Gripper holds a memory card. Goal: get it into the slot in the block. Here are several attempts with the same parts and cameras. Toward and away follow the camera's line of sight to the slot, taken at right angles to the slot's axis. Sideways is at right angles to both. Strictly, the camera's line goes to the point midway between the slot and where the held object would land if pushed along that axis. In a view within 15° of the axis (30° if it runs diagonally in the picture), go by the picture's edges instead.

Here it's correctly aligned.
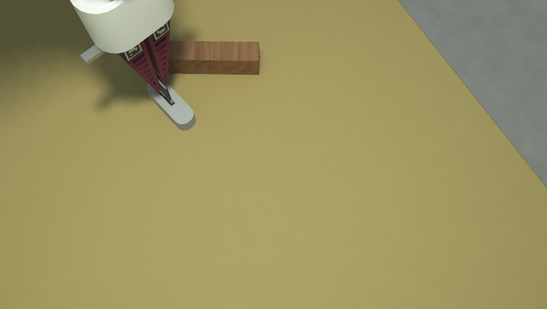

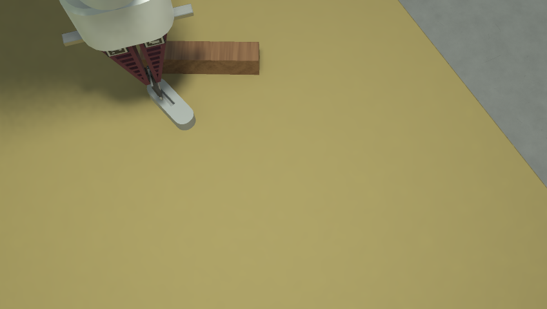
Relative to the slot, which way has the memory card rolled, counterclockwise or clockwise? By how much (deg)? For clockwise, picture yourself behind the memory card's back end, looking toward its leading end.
26.3° clockwise
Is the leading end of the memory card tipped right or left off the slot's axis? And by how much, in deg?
6.6° right
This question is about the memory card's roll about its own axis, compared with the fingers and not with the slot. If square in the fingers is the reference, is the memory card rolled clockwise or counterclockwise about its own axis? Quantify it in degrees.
0.1° counterclockwise
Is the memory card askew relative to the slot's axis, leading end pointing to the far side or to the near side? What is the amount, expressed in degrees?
0.6° to the far side
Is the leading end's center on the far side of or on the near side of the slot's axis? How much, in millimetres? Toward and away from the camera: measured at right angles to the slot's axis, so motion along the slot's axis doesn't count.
0.6 mm to the near side
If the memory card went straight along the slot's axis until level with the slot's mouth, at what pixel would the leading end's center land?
[163, 97]

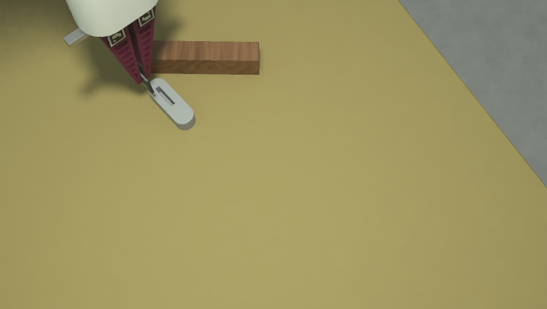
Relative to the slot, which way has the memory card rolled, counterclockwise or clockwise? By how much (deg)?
0.0°
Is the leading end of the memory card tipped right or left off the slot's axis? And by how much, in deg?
1.6° right
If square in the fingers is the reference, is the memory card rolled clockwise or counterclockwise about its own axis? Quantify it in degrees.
0.1° clockwise
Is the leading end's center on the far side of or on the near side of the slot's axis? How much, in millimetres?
11.7 mm to the far side
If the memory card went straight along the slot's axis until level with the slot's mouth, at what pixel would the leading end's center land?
[149, 91]

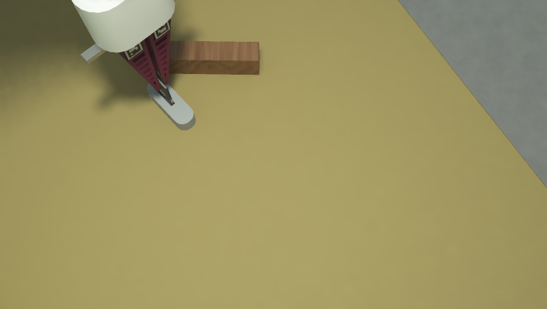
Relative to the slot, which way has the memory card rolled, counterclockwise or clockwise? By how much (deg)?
0.0°
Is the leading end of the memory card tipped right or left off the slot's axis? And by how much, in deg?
0.3° right
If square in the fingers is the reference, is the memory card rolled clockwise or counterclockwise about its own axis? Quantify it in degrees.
0.0°
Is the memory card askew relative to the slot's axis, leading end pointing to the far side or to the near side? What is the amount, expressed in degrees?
0.1° to the far side
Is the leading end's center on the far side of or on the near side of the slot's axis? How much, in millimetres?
0.6 mm to the near side
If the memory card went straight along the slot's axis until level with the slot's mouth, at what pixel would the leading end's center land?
[165, 96]

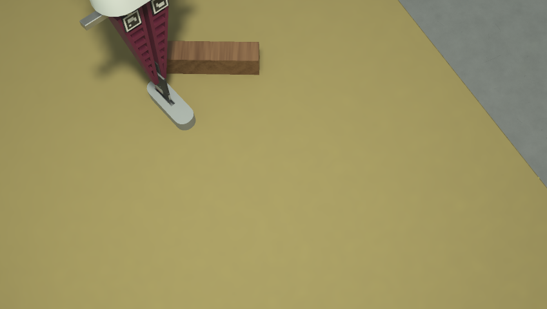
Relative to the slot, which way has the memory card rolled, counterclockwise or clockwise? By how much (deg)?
1.7° counterclockwise
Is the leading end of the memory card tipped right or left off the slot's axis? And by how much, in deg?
4.1° left
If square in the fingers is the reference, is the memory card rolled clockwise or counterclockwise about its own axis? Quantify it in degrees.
0.0°
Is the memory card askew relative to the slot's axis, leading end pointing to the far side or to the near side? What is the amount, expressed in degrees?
10.8° to the near side
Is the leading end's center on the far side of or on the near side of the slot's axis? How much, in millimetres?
2.2 mm to the far side
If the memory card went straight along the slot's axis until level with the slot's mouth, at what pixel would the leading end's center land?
[163, 94]

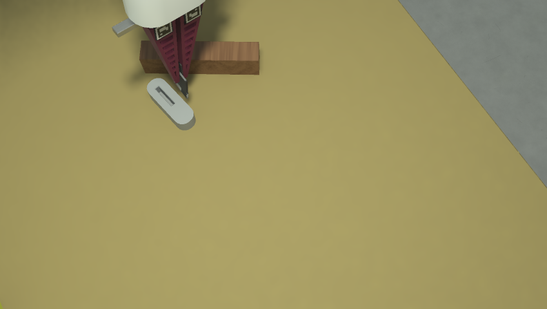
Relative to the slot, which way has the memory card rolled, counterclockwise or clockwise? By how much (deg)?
5.4° clockwise
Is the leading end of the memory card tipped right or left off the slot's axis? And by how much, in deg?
7.6° left
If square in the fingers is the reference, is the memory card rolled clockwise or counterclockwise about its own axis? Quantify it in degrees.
1.6° clockwise
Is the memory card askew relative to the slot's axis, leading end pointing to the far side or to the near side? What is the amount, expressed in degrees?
2.3° to the near side
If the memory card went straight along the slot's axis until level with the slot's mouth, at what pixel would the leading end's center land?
[181, 91]
